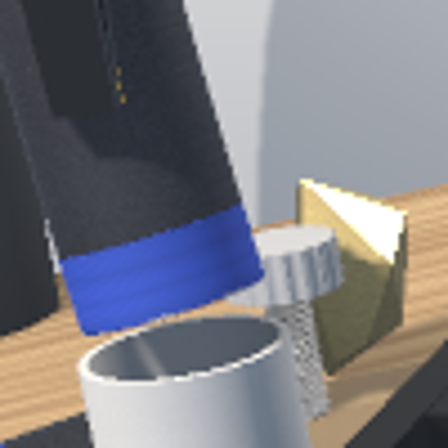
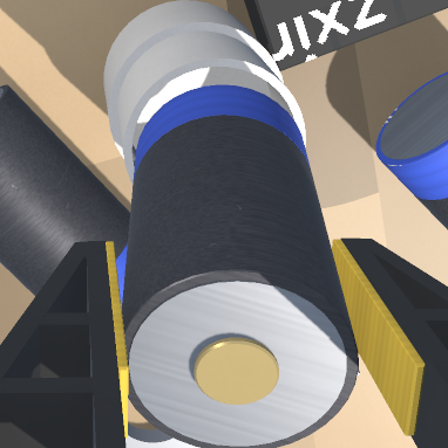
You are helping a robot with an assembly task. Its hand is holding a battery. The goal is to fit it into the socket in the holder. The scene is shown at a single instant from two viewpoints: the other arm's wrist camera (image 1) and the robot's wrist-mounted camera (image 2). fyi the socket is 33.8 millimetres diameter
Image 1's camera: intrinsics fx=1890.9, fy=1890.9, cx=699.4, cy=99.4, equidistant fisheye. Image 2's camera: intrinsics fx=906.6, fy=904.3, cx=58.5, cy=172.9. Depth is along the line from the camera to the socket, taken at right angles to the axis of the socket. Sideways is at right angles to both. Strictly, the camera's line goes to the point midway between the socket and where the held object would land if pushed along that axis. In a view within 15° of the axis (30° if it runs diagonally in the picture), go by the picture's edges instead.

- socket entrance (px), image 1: (183, 347)
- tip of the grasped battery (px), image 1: (174, 305)
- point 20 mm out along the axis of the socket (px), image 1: (162, 234)
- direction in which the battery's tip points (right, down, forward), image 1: [0.27, 0.96, 0.09]
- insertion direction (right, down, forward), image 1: [0.12, 0.98, 0.18]
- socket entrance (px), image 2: (214, 146)
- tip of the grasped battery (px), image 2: (219, 160)
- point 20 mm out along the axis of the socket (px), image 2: (231, 182)
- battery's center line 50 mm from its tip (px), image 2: (232, 319)
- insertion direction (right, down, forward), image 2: [0.01, -0.35, 0.94]
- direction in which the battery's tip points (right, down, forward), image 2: [0.12, -0.49, 0.87]
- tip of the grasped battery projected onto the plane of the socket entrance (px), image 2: (213, 148)
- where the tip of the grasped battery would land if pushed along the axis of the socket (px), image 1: (181, 347)
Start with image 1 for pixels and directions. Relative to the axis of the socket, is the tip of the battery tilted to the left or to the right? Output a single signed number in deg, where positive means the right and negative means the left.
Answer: 7
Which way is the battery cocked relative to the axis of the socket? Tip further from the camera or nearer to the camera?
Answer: nearer
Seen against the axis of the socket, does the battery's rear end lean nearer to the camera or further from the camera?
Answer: further
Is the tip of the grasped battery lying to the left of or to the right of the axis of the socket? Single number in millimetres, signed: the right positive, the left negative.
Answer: -0.3
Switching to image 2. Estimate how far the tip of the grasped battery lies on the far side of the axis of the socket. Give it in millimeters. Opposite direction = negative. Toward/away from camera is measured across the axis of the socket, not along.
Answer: 0.2
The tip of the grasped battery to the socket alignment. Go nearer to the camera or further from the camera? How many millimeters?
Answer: nearer, 0.2 mm
